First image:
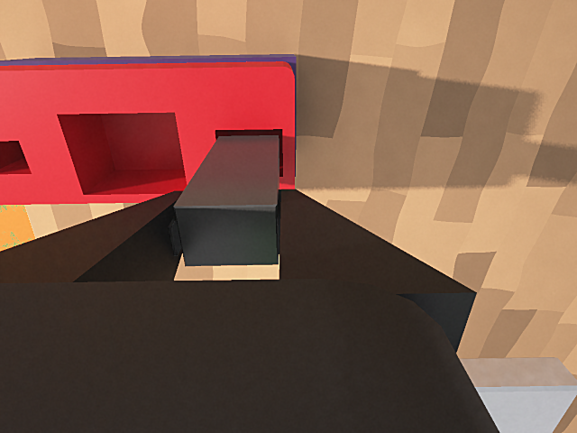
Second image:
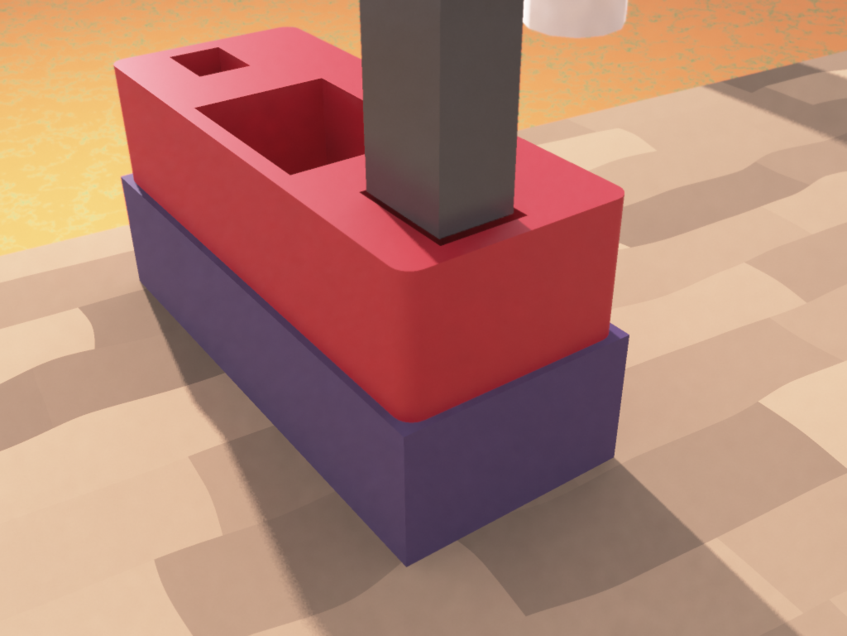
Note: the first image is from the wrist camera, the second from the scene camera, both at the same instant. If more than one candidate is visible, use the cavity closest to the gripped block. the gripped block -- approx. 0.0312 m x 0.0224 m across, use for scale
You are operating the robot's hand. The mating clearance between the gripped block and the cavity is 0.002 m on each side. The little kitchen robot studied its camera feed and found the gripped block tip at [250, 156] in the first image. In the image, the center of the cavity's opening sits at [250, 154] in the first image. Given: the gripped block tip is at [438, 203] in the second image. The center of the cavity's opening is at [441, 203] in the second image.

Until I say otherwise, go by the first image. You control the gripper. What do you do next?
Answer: It's lined up and straight, so guide it straight in.
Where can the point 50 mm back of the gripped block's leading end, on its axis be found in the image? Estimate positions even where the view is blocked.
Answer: [240, 194]
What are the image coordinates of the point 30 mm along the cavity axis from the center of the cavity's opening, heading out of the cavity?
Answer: [244, 174]
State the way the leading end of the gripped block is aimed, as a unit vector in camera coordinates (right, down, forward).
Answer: [-0.01, -0.47, 0.88]
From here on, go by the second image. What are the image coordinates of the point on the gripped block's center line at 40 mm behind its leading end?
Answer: [439, 44]
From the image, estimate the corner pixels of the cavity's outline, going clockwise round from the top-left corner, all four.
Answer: [358, 192], [442, 166], [528, 215], [440, 246]
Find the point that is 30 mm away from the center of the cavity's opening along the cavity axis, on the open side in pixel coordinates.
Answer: [442, 86]
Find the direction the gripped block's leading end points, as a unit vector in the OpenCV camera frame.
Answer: [0.00, 0.84, 0.54]
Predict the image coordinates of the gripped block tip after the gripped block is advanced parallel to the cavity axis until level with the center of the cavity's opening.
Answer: [438, 204]
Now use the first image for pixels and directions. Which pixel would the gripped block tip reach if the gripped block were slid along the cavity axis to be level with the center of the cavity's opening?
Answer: [250, 156]
